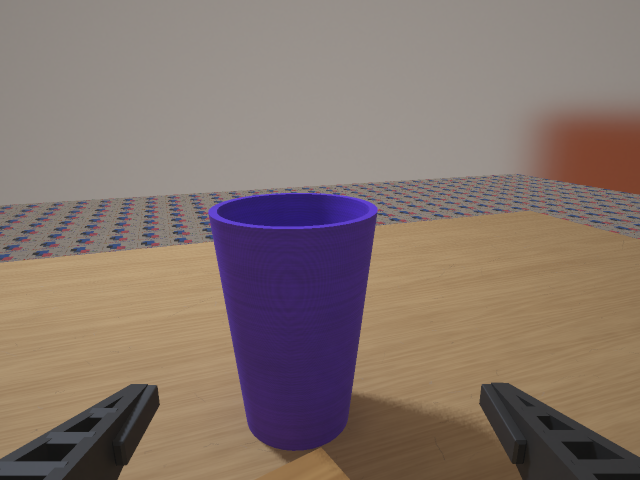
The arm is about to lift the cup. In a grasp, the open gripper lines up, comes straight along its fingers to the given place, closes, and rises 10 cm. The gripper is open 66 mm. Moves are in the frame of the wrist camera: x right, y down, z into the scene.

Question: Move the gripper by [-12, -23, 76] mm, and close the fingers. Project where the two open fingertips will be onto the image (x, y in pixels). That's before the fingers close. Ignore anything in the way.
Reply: [200, 264] and [373, 263]

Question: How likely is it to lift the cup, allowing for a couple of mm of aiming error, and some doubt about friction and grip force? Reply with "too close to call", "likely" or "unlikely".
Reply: unlikely
